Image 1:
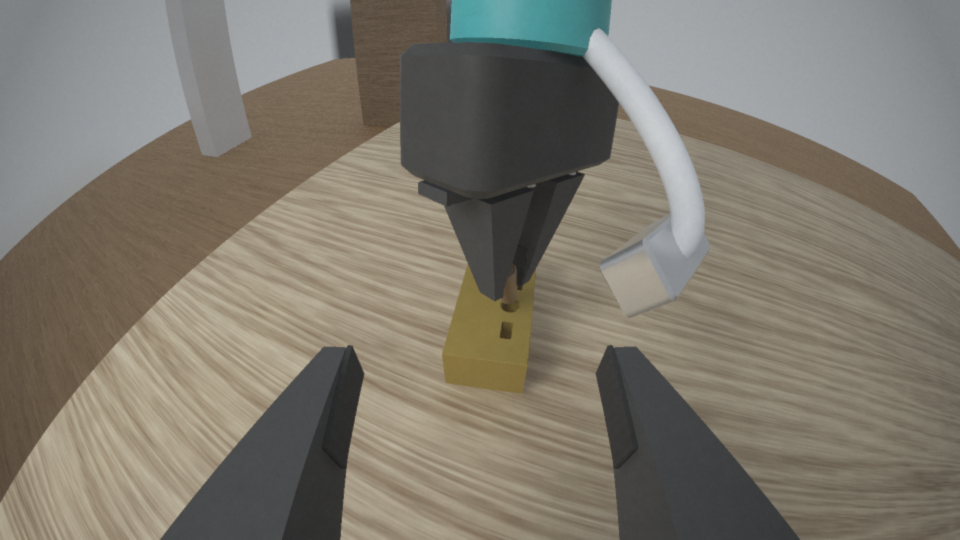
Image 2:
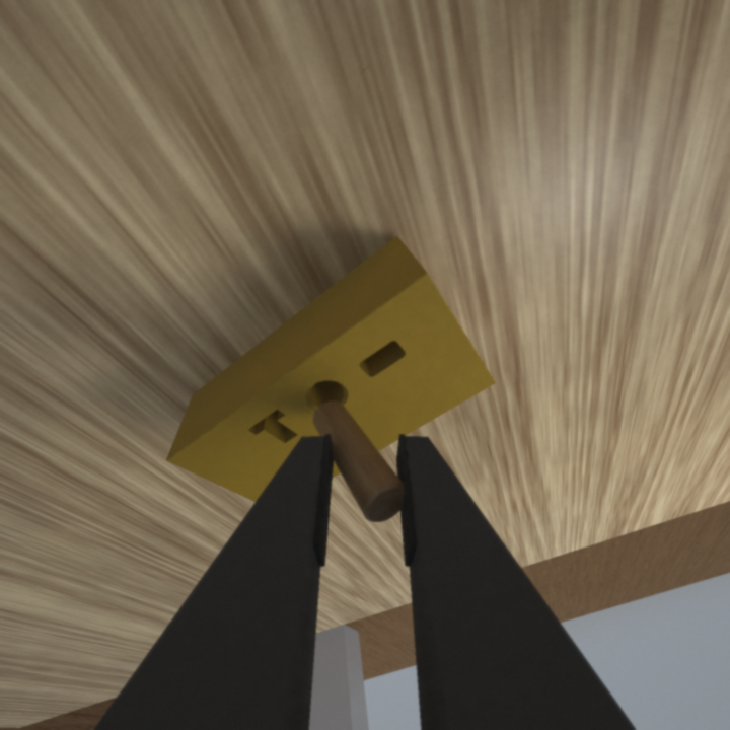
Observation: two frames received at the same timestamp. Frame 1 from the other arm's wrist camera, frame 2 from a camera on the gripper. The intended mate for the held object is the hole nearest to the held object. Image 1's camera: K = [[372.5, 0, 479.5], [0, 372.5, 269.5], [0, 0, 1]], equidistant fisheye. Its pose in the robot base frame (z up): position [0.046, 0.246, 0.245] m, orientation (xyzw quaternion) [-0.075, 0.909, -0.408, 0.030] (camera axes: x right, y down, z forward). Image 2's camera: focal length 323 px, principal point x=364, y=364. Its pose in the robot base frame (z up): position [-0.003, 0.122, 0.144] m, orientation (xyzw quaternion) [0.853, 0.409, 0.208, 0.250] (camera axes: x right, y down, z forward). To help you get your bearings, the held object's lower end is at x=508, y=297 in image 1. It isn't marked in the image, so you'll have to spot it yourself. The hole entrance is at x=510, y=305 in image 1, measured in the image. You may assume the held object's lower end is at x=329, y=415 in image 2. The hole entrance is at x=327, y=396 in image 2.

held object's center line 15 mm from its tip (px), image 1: x=507, y=286
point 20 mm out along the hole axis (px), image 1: x=512, y=282
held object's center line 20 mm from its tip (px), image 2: x=356, y=457
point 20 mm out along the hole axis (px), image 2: x=331, y=447
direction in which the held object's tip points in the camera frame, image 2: [-0.43, -0.41, 0.80]
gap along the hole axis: 6.0 mm
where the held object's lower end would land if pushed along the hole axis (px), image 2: x=327, y=401
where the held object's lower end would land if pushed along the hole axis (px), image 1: x=507, y=303
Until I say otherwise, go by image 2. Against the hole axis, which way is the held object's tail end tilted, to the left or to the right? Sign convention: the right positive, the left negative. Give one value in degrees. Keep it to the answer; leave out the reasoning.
+17
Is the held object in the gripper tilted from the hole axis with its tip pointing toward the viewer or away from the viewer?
away
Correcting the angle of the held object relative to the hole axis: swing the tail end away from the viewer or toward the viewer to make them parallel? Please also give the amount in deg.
10 deg away
